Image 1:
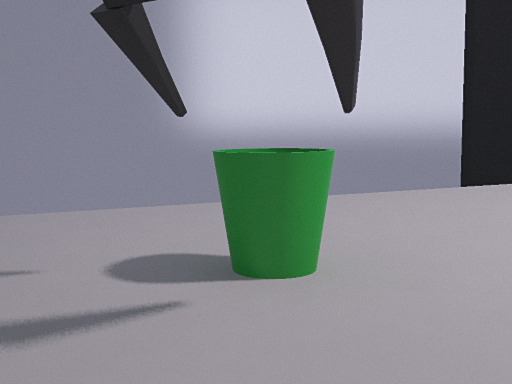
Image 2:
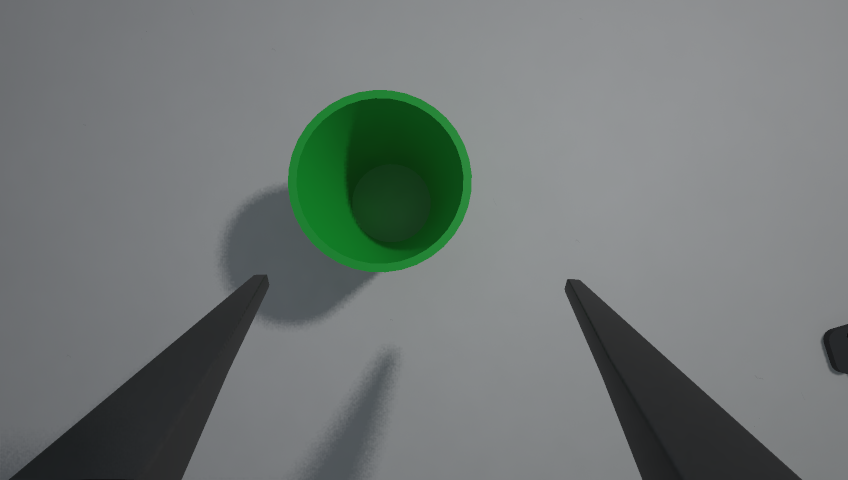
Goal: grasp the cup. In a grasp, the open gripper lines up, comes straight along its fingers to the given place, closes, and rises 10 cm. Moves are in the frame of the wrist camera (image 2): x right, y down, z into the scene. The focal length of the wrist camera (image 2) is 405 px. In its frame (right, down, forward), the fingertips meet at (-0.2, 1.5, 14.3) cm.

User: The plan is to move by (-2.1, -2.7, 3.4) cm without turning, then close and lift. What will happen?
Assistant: It's held firmly, and lifts cleanly.

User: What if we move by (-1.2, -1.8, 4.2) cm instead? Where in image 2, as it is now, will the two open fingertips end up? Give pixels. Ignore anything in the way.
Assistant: (278, 231) and (508, 235)

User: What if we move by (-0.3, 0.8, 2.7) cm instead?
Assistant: (286, 292) and (536, 296)

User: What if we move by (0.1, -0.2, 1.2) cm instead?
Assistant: (282, 271) and (556, 275)

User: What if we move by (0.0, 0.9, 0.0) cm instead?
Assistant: (268, 304) and (565, 308)

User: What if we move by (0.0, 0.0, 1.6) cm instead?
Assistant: (284, 275) and (551, 279)

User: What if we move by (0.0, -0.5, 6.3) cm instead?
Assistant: (315, 258) and (522, 261)

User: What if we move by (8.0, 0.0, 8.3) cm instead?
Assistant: (469, 265) and (656, 268)

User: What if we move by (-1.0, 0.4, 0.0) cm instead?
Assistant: (241, 290) and (538, 294)
